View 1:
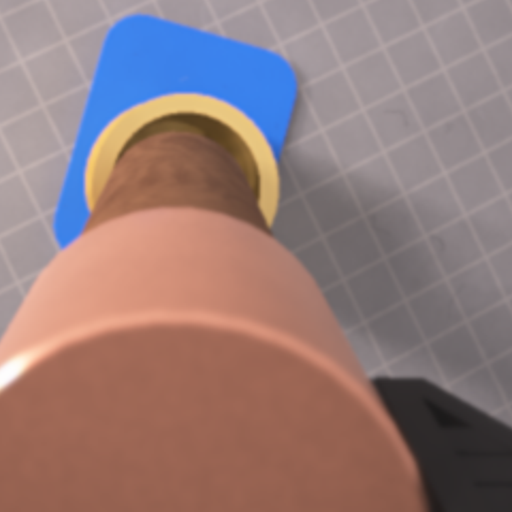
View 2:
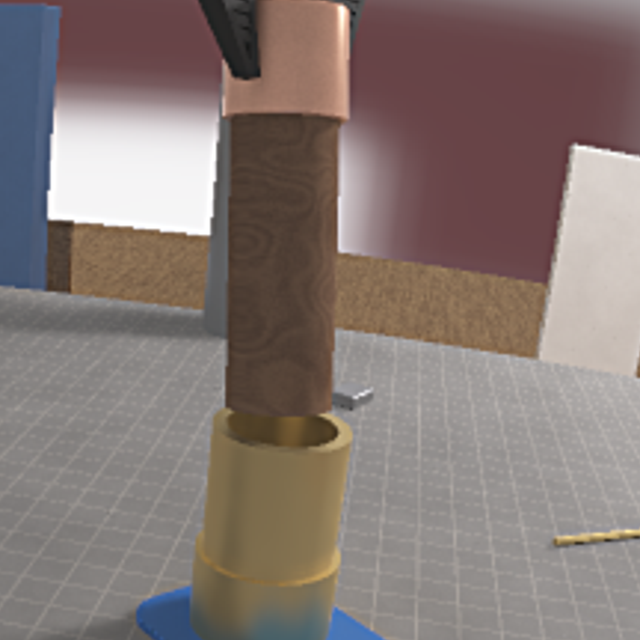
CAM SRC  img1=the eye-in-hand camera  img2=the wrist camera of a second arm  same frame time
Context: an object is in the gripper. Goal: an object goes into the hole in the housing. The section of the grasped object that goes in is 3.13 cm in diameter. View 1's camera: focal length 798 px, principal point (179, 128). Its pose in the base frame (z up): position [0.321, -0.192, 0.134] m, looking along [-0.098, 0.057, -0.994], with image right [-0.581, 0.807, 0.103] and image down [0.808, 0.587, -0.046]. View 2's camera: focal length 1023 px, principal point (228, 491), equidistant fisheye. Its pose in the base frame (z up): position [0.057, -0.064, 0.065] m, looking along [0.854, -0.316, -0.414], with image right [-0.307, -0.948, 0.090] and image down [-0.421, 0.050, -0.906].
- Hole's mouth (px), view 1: (186, 187)
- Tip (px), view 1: (177, 204)
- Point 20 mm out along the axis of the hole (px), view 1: (198, 190)
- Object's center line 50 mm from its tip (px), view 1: (176, 275)
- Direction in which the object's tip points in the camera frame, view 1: [0.00, -0.12, 0.99]
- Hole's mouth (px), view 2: (282, 425)
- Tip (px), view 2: (278, 407)
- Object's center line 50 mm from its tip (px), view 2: (282, 234)
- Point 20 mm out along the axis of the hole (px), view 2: (290, 359)
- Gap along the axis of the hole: 4.1 mm
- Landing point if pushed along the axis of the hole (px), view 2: (277, 420)
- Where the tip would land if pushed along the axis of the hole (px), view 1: (175, 203)

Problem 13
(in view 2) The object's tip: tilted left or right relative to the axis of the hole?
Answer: Right

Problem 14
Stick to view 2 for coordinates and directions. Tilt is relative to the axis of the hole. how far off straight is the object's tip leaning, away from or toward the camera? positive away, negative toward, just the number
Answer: -10°

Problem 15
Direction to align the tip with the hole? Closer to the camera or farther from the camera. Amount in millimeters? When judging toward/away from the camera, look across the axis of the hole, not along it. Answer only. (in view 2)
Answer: Closer, 3.9 mm

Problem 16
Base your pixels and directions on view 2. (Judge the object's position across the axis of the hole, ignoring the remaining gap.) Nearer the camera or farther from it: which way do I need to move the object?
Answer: Nearer the camera.

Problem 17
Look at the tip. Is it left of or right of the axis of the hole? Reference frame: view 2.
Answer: Left

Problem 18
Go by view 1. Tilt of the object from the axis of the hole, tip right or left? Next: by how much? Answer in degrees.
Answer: Right, 6°

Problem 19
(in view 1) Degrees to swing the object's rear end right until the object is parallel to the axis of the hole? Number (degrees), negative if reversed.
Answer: 6

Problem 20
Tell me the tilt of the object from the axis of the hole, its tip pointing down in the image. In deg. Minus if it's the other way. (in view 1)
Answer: -9
